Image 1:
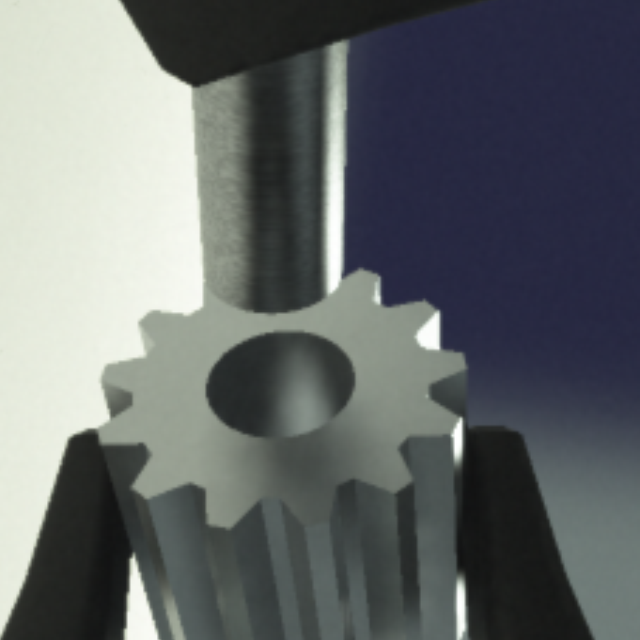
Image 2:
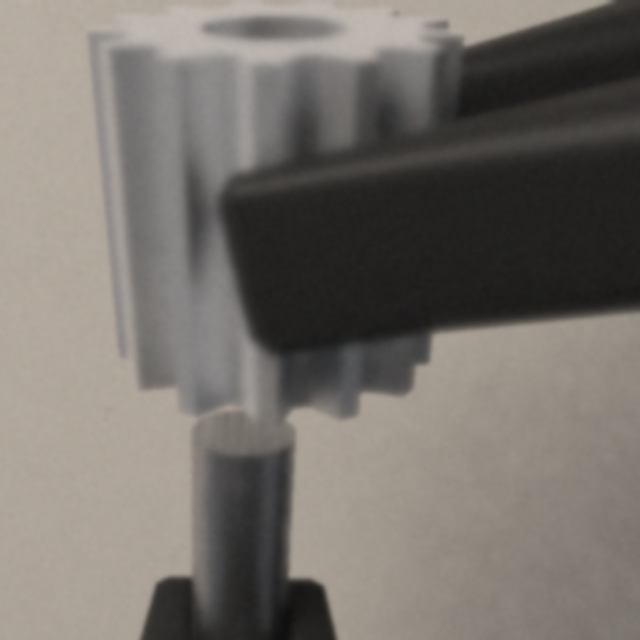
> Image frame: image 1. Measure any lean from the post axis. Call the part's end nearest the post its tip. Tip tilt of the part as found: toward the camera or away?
As found, the tip is tilted 2° toward the camera.
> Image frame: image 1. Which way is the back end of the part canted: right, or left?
It's canted right.
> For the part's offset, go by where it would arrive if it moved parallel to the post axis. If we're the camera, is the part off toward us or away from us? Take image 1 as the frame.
toward us
